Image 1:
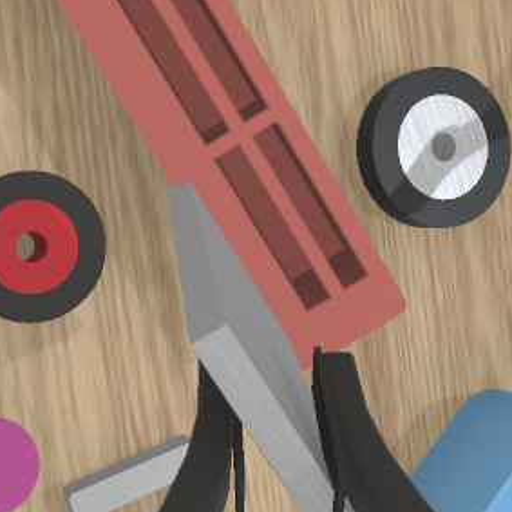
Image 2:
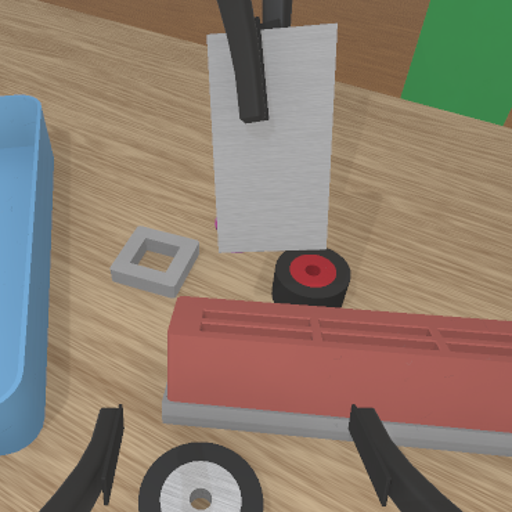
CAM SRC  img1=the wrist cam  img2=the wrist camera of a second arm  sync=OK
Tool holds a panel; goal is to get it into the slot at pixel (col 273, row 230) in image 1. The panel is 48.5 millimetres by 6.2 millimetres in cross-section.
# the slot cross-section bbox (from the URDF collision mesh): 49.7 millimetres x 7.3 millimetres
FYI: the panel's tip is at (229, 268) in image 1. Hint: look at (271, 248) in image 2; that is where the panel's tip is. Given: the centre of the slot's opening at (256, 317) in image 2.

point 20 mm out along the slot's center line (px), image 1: (281, 245)
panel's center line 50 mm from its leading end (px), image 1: (256, 353)
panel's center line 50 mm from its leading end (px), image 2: (271, 134)
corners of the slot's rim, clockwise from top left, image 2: (204, 310), (309, 318), (311, 326), (203, 317)
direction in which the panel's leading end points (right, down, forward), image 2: [0.08, 0.87, 0.49]
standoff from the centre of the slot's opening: 29.3 mm
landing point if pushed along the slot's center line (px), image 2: (265, 305)
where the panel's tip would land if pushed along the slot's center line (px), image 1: (223, 243)

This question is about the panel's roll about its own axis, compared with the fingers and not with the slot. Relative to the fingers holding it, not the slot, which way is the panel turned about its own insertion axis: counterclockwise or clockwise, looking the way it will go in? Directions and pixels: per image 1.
Counterclockwise

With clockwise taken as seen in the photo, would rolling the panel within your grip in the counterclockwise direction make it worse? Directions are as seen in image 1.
Yes

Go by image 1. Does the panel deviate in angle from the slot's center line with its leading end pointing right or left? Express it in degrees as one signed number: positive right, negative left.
-3

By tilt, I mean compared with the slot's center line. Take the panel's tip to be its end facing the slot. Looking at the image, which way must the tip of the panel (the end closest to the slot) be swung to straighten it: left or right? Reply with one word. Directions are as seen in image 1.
right

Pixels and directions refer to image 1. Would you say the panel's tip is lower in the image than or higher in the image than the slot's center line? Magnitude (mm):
lower, 3.6 mm

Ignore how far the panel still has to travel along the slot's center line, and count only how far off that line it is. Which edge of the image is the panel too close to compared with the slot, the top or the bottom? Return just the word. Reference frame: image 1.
bottom

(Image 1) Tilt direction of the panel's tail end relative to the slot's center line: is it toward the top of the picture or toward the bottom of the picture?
down

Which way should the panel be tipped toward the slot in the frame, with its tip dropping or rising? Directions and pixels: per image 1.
dropping

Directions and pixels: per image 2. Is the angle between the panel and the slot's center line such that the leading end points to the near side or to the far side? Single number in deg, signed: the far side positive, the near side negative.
0

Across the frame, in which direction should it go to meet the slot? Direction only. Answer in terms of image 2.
left
